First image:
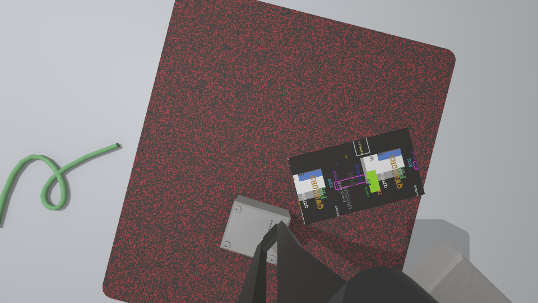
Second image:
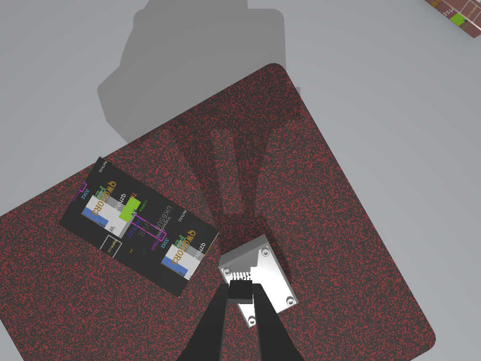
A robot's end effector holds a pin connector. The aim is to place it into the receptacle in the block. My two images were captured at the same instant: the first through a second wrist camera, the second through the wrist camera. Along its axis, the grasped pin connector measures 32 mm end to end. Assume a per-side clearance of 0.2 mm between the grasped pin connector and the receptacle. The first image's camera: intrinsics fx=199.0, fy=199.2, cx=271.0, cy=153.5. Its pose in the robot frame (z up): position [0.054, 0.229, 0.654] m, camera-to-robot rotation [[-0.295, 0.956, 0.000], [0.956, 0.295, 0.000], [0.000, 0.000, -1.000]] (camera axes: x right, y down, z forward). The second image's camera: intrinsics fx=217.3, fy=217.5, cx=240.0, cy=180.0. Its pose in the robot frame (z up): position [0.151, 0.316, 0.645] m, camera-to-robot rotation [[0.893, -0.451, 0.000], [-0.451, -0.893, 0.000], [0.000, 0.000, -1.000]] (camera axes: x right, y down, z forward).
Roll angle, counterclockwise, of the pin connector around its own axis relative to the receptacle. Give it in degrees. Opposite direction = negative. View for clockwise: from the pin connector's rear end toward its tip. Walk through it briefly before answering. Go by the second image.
Across its tip, its midline runs from [232, 277] to [250, 278]
Matched to the receptacle, that would run from [233, 281] to [249, 274]
So it's rolled about 27° clockwise
Answer: -27
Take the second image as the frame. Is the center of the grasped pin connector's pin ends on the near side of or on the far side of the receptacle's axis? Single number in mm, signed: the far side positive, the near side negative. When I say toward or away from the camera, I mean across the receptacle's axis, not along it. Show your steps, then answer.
The second image: tip at [241, 278], receptacle at [242, 278]
The first image: tip at [271, 228], receptacle at [269, 228]
Let g be the gap along the axis, d the offset away from the second image's camera, and s the offset to the right in the second image
s ≈ -0.5 mm
In the second image it looks -0.4 mm out along the axis: 0.41 g + 0.91 d = -0.4
In the first image it looks 0.7 mm out along the axis: 0.35 g - 0.62 d + 0.7 s = 0.7
Solving: g = 1.2 mm, d = -1.0 mm
Answer: -1.0
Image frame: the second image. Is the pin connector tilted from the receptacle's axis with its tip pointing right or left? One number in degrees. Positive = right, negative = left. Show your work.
Tip at [241, 278]
30 mm back along its center line: [239, 300]
If it were straight, that would be at [241, 299]
The difference has a component of 1.8 px left
At about 1.57 px/mm, that's 1.8 / 1.57 = 1.1 mm
Its rear end leans asin(1.1 / 30) = 2° that way, so its tip points right
Answer: 2
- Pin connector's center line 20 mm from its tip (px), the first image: [271, 237]
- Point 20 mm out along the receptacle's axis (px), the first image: [269, 237]
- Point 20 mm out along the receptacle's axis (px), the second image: [242, 291]
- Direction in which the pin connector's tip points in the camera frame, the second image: [0.04, -0.02, 1.00]
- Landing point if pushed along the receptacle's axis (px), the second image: [241, 277]
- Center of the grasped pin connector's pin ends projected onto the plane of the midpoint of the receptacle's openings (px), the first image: [271, 228]
